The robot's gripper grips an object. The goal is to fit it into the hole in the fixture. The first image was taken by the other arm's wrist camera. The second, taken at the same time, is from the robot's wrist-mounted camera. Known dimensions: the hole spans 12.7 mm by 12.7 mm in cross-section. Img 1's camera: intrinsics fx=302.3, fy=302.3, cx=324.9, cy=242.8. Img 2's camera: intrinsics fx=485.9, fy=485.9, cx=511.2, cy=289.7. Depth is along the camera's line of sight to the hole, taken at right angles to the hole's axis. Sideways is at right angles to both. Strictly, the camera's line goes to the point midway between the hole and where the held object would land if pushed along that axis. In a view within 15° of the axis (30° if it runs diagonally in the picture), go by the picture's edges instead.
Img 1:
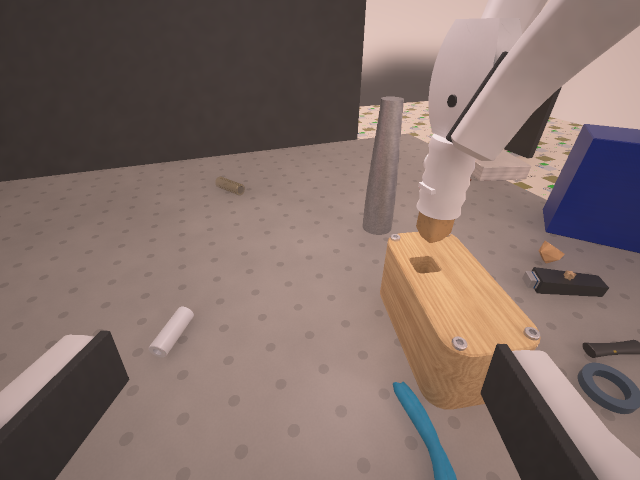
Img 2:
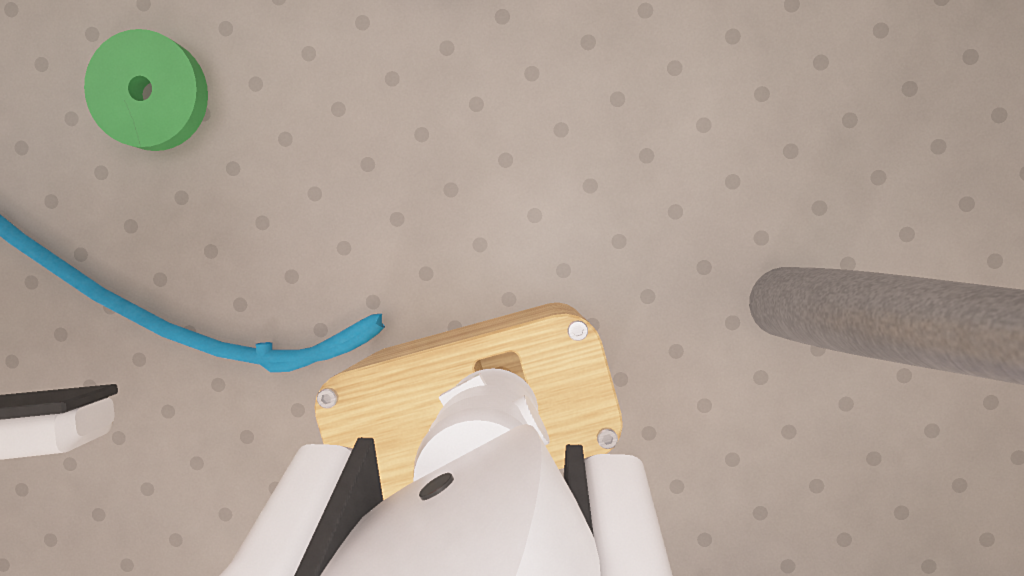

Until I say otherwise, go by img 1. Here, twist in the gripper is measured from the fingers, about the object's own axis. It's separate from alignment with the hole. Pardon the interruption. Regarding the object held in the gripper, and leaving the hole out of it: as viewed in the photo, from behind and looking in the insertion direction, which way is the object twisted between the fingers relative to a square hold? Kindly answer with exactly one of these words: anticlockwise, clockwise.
anticlockwise

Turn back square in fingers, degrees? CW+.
+30°

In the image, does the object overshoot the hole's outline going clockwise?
No.

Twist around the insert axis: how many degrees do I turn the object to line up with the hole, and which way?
14°, clockwise

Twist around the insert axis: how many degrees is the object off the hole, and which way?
14°, counterclockwise
